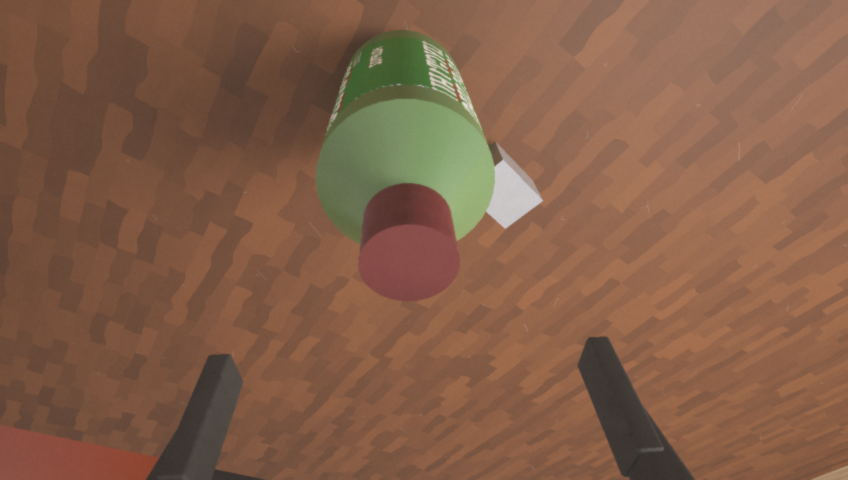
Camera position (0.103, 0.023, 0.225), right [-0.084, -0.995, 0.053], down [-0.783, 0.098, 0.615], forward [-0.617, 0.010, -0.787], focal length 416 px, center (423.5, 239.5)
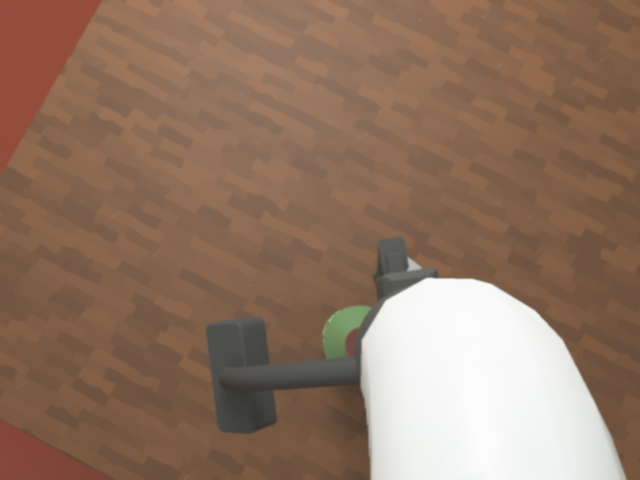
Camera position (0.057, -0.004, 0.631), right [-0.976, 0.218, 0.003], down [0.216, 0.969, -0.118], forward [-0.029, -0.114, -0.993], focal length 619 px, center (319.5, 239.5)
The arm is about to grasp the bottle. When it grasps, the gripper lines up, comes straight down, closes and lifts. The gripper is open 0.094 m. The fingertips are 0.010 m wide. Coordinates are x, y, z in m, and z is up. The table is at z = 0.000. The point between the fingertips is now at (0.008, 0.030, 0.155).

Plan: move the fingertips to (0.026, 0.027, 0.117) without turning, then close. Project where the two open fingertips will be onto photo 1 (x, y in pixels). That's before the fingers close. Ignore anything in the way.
(263, 227) and (558, 217)

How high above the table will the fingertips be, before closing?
0.117 m

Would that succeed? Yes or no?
Yes

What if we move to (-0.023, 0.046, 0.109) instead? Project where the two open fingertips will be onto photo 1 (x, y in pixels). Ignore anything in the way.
(260, 316) and (491, 306)

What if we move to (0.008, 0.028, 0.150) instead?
(253, 350) and (583, 335)

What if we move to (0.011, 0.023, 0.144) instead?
(270, 323) and (593, 309)

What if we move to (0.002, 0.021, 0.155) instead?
(277, 376) and (609, 360)

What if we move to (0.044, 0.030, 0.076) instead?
(267, 123) and (521, 116)

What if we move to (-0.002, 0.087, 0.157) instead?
(48, 412) and (383, 395)

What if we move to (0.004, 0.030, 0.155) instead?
(243, 375) and (579, 359)

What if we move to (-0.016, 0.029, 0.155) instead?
(269, 414) and (572, 398)
